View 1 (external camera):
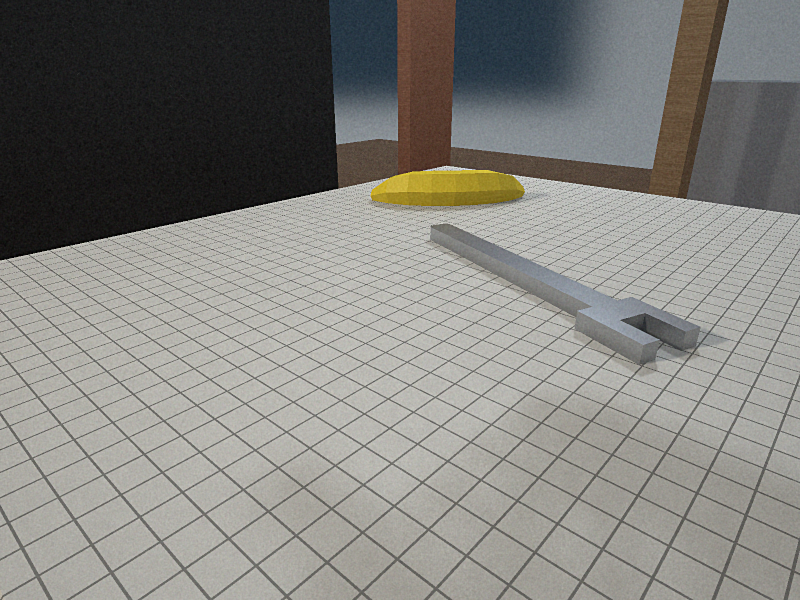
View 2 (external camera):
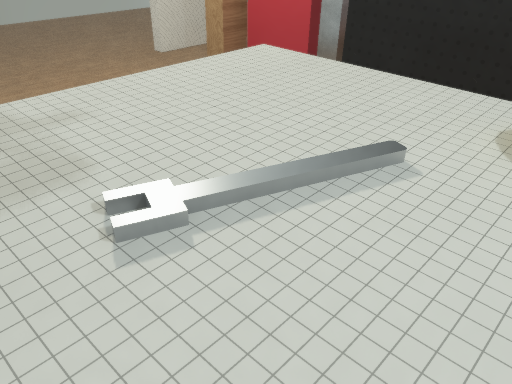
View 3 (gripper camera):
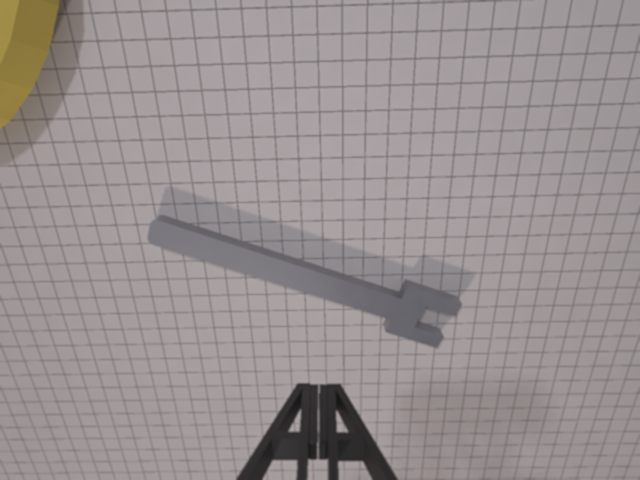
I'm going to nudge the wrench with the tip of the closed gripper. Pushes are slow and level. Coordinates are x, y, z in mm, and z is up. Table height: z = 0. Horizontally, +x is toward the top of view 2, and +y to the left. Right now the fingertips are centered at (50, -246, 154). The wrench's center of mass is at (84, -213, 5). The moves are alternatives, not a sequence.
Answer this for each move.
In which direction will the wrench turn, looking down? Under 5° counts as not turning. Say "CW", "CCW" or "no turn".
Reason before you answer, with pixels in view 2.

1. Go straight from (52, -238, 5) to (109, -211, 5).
Center of mass: (261, 181)
Path: (308, 211) to (259, 162)
Looking along the push, its line passes 9 mm right of the center of mass.
Pushing on the right turns it counterclockwise.
Answer: CCW

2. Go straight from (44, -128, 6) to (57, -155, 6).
Center of mass: (261, 181)
Path: (104, 215) to (160, 203)
The line of the push goes through the center of mass.
That leaves almost no lever to turn it.
Answer: no turn

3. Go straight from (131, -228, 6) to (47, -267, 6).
Center of mass: (261, 181)
Path: (281, 148) to (361, 216)
Looking along the push, its line passes 33 mm left of the center of mass.
Pushing on the left turns it clockwise.
Answer: CW

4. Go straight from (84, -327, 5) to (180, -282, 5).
Center of mass: (261, 181)
Path: (446, 184) to (345, 123)
Looking along the push, its line passes 104 mm right of the center of mass.
Pushing on the right turns it counterclockwise.
Answer: CCW

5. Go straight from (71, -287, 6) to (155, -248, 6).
Center of mass: (261, 181)
Path: (387, 194) to (306, 135)
Looking along the push, its line passes 62 mm right of the center of mass.
Pushing on the right turns it counterclockwise.
Answer: CCW
